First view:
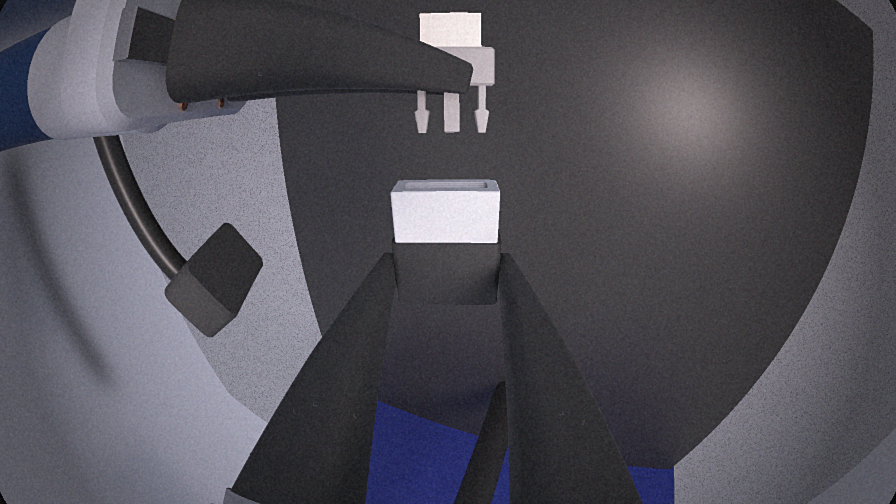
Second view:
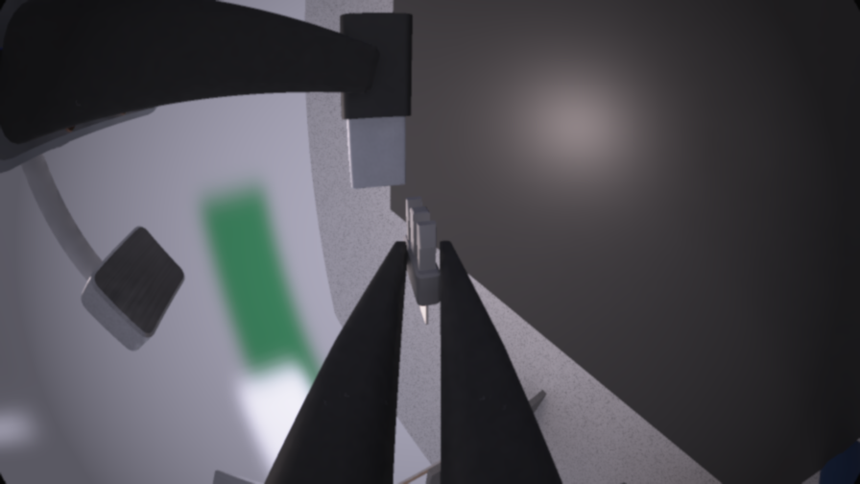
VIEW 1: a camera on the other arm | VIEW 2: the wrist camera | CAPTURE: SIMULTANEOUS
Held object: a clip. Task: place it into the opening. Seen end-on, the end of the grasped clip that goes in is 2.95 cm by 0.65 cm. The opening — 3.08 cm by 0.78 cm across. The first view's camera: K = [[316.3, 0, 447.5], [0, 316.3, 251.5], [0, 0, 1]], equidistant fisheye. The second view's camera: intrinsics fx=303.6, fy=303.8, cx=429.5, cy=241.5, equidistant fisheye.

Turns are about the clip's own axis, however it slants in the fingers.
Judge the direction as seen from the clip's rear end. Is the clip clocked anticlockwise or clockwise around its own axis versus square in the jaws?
clockwise
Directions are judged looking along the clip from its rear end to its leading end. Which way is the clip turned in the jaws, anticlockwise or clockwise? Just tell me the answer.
clockwise
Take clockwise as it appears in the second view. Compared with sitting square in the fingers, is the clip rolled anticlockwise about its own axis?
yes
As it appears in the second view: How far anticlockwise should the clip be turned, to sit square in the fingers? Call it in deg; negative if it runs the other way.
-15
